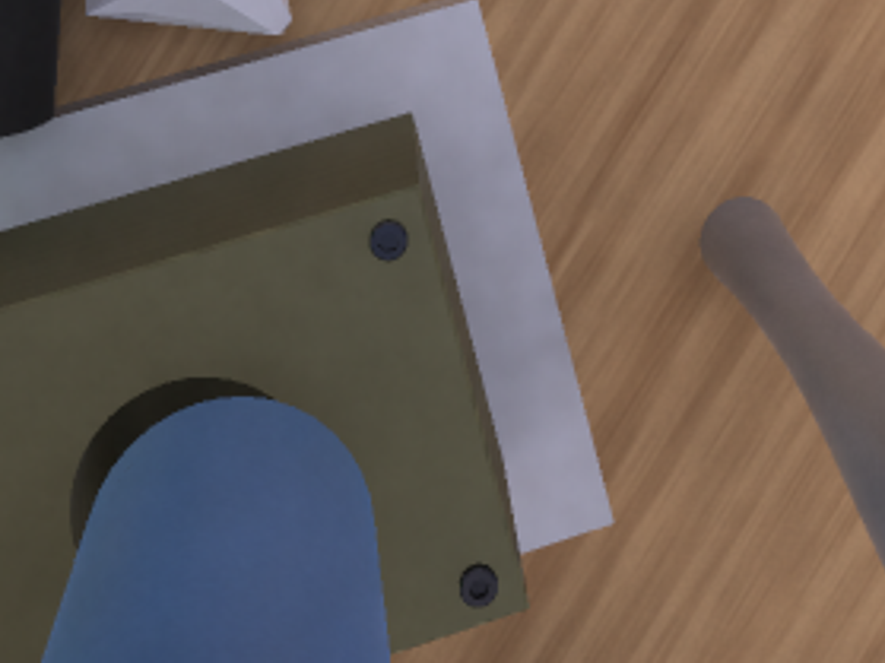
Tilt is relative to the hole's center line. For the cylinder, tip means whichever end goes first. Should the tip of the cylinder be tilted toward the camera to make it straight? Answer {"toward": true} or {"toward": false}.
{"toward": true}

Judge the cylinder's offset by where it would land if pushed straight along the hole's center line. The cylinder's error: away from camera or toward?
Toward the camera.

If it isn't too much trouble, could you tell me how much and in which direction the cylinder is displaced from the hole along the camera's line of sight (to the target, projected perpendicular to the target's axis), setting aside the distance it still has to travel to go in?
9 mm toward the camera

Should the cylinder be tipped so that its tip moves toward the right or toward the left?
Its tip should move toward the right.

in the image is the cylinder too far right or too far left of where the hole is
too far right

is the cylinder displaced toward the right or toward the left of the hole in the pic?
toward the right
